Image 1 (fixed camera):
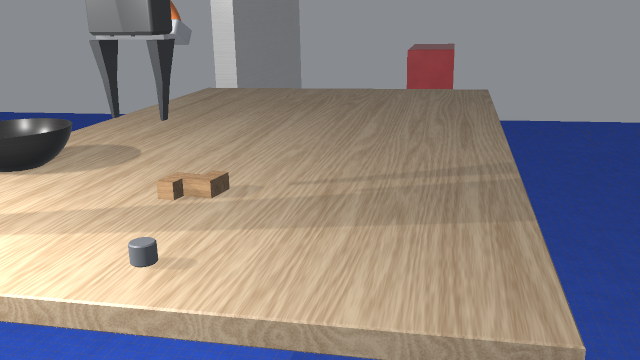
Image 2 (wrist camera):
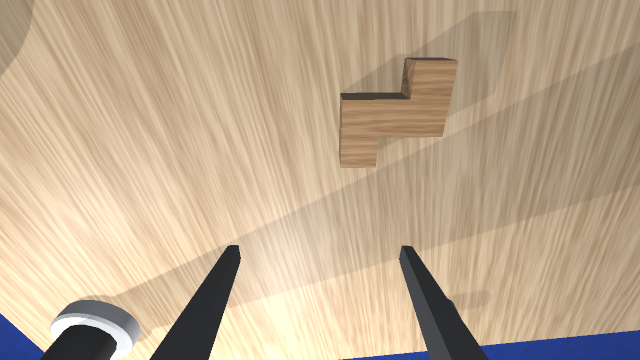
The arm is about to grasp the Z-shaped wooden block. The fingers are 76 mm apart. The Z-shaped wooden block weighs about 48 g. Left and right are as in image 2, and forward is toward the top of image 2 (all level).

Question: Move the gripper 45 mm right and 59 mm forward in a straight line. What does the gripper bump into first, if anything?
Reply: Nothing
